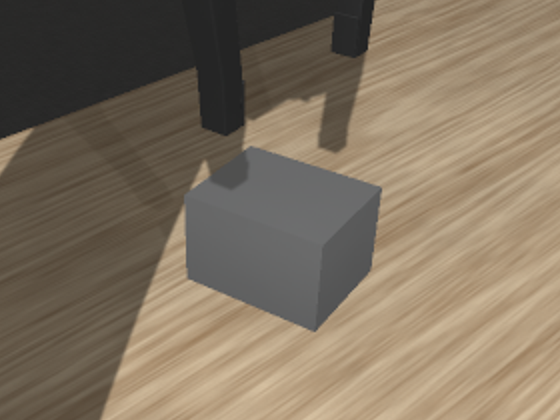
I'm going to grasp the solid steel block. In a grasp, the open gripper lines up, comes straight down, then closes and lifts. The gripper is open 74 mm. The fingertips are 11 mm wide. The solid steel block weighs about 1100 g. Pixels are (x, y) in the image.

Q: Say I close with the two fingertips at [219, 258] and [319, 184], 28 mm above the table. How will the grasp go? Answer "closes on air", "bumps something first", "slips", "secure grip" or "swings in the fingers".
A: secure grip
